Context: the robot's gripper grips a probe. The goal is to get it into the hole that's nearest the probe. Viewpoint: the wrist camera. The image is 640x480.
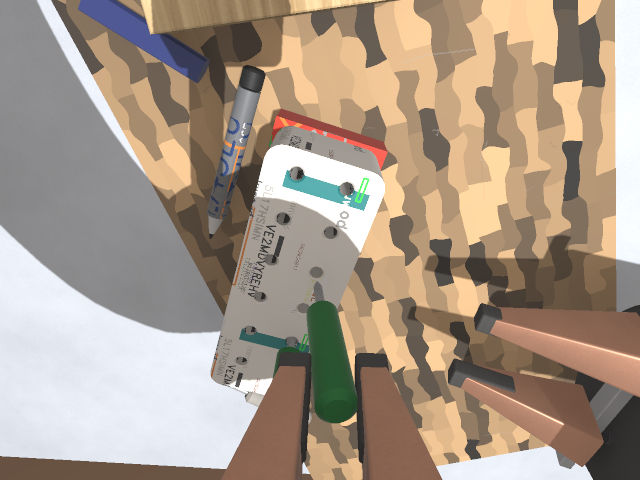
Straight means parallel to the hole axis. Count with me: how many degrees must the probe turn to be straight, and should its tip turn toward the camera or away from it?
8 degrees, toward the camera.

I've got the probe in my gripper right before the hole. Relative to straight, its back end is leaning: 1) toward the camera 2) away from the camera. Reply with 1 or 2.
1

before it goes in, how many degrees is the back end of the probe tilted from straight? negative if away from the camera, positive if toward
+8°

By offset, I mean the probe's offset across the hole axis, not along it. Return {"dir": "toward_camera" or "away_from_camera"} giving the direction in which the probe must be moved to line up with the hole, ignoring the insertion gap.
{"dir": "toward_camera"}

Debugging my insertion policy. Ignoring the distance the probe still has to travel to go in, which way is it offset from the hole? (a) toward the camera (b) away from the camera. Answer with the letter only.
b

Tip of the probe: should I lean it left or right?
Right.

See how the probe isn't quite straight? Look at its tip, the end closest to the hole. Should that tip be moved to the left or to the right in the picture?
Right
